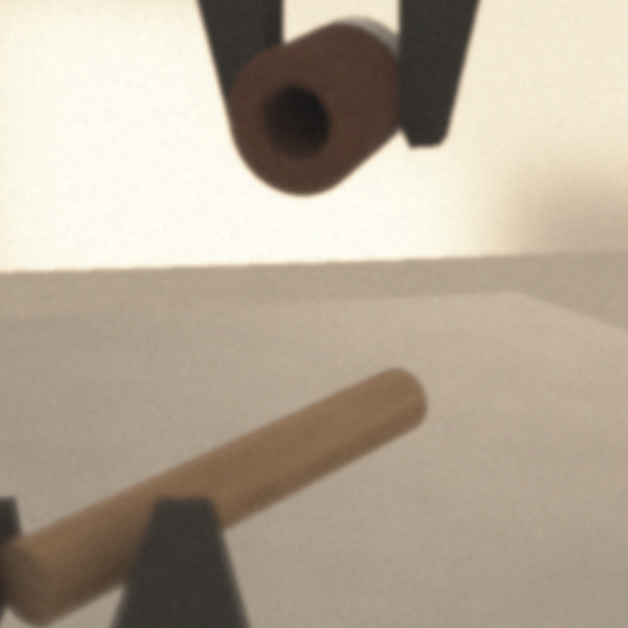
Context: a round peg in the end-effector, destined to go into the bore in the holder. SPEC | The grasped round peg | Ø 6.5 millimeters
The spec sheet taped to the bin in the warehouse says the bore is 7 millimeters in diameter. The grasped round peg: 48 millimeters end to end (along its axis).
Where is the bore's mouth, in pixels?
(294, 124)
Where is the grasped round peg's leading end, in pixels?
(400, 400)
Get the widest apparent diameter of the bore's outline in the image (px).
75 px
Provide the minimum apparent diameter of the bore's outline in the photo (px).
65 px
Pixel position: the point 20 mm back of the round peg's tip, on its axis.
(274, 462)
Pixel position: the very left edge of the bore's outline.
(261, 123)
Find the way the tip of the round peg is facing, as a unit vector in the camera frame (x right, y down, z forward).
[0.53, -0.39, 0.75]
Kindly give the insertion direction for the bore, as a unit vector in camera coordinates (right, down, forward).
[0.22, -0.51, 0.83]
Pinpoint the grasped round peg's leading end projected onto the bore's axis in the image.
(258, 148)
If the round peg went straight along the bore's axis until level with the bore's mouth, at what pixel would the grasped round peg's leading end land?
(424, 360)
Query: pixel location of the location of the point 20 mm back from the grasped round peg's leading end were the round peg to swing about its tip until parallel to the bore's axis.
(344, 487)
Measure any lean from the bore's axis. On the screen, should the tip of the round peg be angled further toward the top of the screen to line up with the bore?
Yes
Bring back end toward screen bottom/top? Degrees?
Toward screen bottom, 3°
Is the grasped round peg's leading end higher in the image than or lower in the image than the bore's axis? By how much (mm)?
lower, 23 mm
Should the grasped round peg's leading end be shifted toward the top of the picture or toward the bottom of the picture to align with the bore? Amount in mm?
up, 23 mm
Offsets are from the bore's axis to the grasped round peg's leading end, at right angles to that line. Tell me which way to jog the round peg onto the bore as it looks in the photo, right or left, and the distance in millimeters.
Left, 13 millimeters
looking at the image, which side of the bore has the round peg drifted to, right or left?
right
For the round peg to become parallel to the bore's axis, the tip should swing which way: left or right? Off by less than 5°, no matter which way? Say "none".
left
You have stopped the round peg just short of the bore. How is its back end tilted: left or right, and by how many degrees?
Left, 20°
